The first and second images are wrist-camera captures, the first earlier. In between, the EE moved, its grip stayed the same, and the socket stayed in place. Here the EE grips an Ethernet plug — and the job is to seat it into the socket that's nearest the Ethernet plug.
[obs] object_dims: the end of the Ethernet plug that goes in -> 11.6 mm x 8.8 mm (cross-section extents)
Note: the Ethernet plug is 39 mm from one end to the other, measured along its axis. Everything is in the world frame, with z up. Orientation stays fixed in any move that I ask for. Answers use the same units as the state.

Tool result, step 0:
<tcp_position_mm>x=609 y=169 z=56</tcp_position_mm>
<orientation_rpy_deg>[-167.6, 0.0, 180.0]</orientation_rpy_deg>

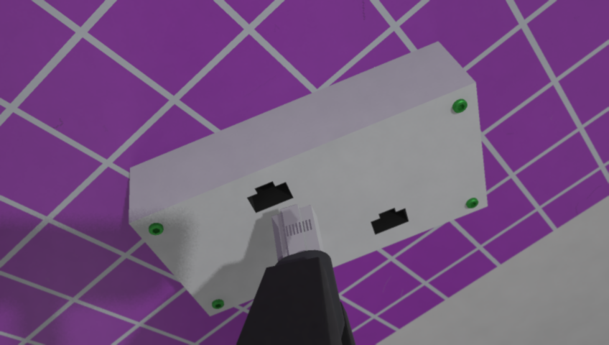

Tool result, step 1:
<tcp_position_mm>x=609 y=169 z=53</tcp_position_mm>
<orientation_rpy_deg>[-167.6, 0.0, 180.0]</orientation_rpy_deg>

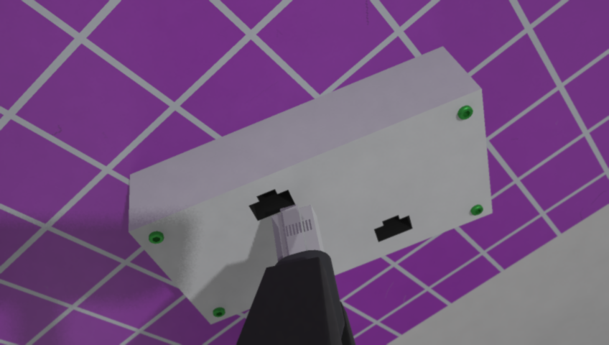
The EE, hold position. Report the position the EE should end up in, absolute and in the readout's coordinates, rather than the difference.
x=609 y=169 z=53

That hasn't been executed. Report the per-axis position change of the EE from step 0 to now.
x=0 y=0 z=-3

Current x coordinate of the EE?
609 mm

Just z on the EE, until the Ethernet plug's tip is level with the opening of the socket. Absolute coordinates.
x=609 y=169 z=46

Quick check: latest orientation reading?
[-167.6, 0.0, 180.0]
